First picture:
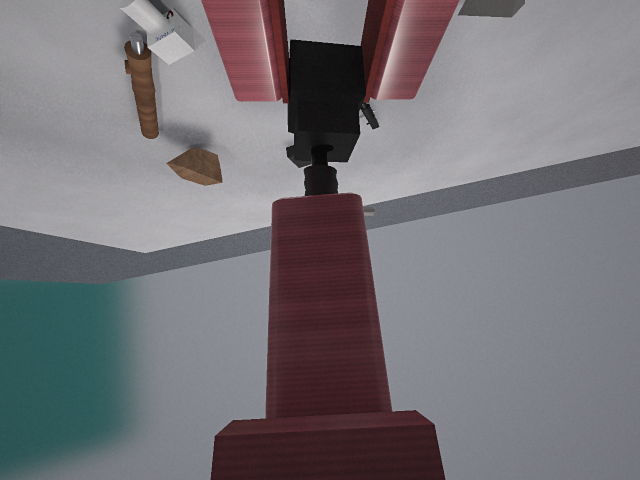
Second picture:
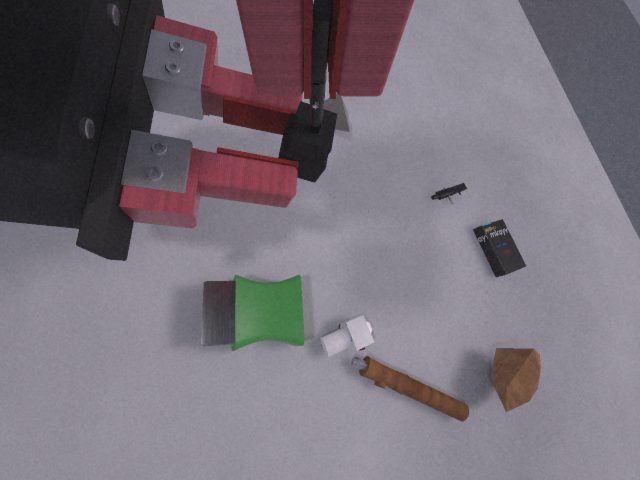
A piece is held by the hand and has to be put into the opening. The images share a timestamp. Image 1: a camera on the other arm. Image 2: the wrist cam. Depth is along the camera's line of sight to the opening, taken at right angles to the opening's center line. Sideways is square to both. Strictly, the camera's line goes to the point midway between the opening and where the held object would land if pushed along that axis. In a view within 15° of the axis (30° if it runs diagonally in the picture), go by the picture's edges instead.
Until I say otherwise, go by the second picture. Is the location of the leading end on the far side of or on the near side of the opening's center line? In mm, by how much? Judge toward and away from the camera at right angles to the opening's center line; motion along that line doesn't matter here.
near side, 1.4 mm
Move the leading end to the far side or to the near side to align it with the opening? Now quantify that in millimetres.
far side, 1.4 mm
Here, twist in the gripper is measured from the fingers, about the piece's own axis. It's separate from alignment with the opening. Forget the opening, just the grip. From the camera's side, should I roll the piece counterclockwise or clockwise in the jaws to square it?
counterclockwise
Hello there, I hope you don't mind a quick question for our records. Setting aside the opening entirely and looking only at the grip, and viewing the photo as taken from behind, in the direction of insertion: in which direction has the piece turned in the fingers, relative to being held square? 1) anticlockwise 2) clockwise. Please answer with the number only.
2
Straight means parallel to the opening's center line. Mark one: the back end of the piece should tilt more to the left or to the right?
right
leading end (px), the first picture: [318, 149]
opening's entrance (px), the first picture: [325, 148]
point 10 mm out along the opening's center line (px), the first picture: [326, 187]
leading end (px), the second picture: [315, 128]
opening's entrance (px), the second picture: [315, 125]
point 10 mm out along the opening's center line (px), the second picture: [325, 106]
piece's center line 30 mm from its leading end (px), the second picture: [319, 49]
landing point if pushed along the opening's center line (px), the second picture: [315, 129]
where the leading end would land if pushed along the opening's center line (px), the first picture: [318, 147]
